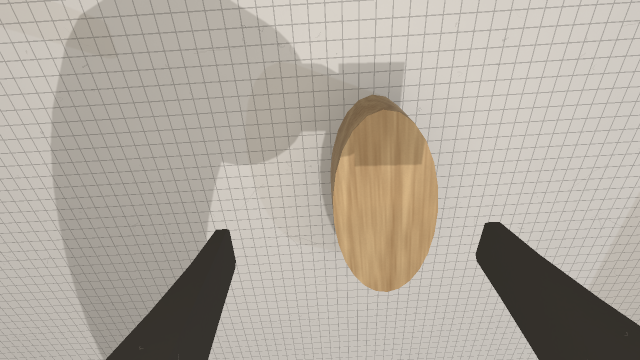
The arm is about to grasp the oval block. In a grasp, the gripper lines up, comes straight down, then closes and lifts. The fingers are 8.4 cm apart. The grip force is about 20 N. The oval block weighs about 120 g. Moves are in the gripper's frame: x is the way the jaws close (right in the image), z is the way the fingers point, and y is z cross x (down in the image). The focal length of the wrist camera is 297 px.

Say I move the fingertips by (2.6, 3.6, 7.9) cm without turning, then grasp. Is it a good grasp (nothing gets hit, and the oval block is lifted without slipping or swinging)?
Yes

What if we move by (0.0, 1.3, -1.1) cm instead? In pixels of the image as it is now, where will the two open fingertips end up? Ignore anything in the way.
(231, 299) and (486, 292)

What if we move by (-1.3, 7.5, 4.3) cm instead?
(248, 295) and (391, 291)

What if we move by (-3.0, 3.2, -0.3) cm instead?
(165, 318) and (386, 311)

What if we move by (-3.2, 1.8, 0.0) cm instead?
(154, 285) and (383, 279)

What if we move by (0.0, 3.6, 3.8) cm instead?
(262, 250) and (426, 246)

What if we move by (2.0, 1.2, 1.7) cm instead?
(296, 239) and (500, 233)
